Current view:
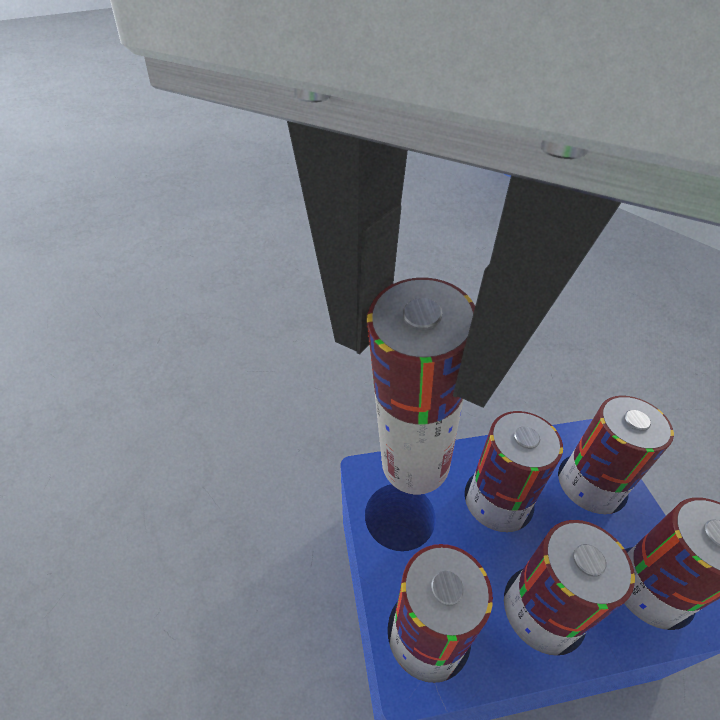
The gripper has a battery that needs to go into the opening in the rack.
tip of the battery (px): (415, 461)
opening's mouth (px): (400, 515)
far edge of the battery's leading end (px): (420, 431)
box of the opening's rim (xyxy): [364, 483, 435, 551]
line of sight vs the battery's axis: 23°
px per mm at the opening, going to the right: 3.0
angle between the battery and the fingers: 15°

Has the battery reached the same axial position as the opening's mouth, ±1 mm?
no
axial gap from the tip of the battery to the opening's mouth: 24.7 mm
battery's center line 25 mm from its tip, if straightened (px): (424, 412)
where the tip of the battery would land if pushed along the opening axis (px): (409, 499)

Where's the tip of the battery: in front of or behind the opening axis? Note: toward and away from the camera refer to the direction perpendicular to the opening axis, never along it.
behind

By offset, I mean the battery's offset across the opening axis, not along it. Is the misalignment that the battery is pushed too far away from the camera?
Yes

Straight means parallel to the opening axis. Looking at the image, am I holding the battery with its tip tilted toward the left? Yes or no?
No

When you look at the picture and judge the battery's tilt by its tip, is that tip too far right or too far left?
The tip is too far right.

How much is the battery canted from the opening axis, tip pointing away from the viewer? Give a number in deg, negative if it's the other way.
10

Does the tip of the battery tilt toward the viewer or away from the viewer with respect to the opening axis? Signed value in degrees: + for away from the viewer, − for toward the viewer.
10
